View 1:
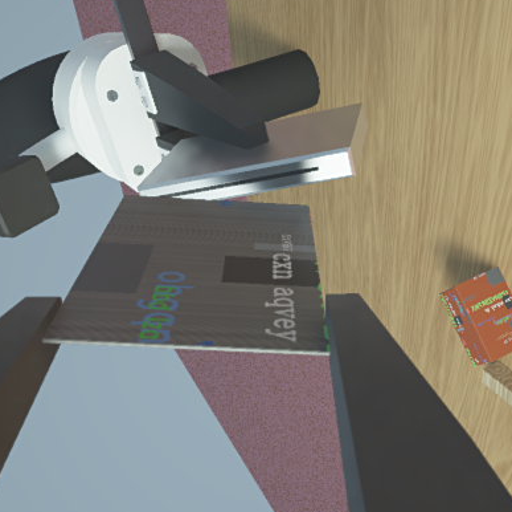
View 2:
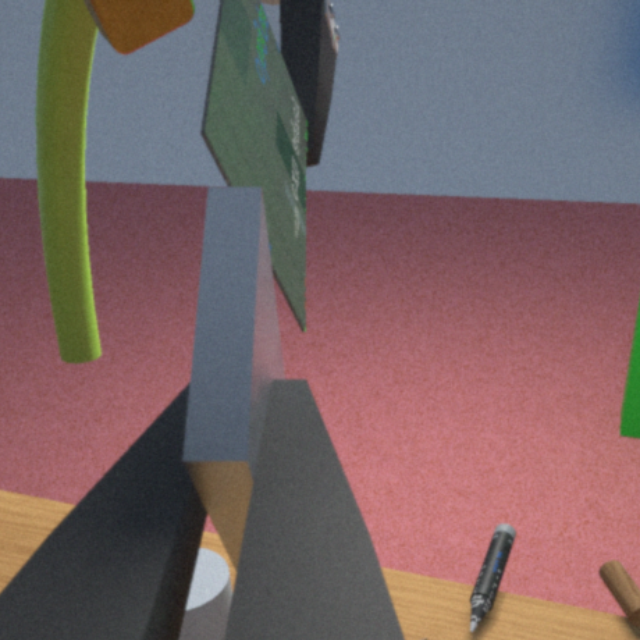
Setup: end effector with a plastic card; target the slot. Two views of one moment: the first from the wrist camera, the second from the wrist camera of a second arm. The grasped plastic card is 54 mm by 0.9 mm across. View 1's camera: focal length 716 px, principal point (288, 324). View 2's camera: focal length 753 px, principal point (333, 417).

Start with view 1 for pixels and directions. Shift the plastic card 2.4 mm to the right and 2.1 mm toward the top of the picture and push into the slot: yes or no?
No. Swing the plastic card's back end 11 degrees to the left and 4 degrees toward the bottom of the picture, pivoting on its tip. Turn it 17 degrees anticlockwise, as seen from its back end. Then make that move, and push it straight in.
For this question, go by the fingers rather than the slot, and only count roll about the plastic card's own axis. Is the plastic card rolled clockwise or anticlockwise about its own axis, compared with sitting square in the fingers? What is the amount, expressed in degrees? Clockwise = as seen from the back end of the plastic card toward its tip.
4 degrees clockwise
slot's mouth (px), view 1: (231, 184)
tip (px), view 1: (217, 201)
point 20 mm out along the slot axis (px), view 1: (215, 209)
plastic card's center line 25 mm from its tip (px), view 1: (211, 231)
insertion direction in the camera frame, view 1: [0.16, -0.52, 0.84]
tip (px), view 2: (260, 246)
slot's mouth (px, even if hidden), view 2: (252, 290)
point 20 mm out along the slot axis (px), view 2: (256, 212)
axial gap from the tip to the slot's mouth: 8.8 mm
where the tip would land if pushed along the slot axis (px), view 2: (258, 282)
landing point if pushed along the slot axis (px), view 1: (224, 190)
